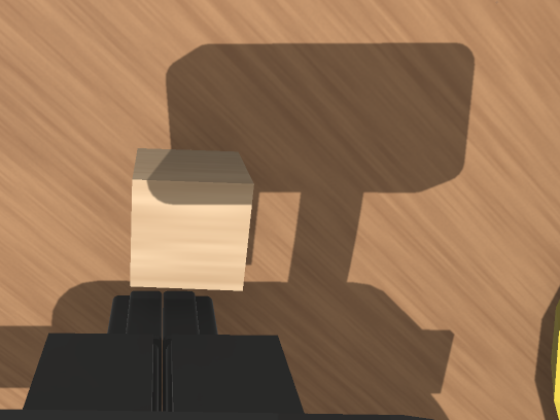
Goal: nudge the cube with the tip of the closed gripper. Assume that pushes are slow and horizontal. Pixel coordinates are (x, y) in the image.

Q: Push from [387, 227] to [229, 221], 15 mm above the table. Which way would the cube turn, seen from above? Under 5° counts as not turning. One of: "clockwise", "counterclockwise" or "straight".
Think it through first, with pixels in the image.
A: In the image, it goes mostly left.
The center of mass is at [187, 215].
The push's line passes through the center of mass.
Pushing left, through the center of mass, slides it with almost no turn.
Answer: straight
